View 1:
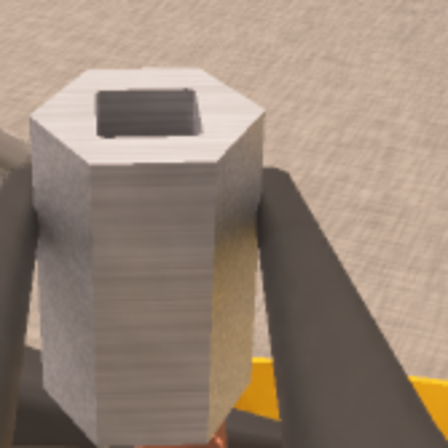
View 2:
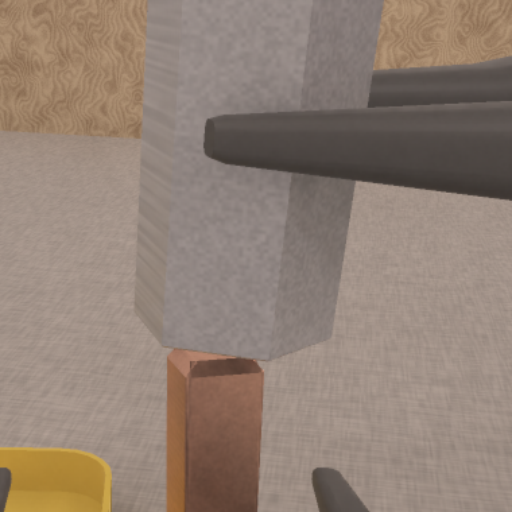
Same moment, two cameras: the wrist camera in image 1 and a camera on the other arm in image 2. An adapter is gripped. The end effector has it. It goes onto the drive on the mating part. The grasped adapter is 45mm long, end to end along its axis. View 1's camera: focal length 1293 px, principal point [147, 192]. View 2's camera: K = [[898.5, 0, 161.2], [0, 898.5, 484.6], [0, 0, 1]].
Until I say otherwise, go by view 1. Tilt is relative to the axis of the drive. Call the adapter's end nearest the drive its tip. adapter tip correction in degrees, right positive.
-5
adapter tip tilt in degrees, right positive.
5
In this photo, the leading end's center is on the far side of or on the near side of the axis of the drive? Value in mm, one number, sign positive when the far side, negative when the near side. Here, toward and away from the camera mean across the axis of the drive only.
-1.1
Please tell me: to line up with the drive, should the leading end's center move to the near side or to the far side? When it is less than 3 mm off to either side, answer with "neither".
neither
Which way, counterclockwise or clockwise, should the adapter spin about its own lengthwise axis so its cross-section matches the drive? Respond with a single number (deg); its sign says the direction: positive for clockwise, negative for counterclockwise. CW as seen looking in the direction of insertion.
2
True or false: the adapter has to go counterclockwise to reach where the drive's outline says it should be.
False.
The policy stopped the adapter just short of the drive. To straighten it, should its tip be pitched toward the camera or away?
Its tip should be pitched toward the camera.
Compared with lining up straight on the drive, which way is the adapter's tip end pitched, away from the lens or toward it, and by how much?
Away from the lens, 3°
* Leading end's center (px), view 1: [147, 386]
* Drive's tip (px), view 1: [184, 416]
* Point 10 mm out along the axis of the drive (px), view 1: [191, 361]
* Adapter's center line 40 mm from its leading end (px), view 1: [147, 143]
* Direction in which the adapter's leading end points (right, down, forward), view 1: [0.00, 0.86, 0.51]
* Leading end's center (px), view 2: [230, 326]
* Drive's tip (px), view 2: [214, 351]
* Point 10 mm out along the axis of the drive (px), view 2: [216, 287]
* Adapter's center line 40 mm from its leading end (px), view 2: [260, 25]
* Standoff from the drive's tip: 5.4 mm
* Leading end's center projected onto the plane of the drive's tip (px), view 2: [229, 361]
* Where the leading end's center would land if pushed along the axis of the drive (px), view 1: [144, 416]
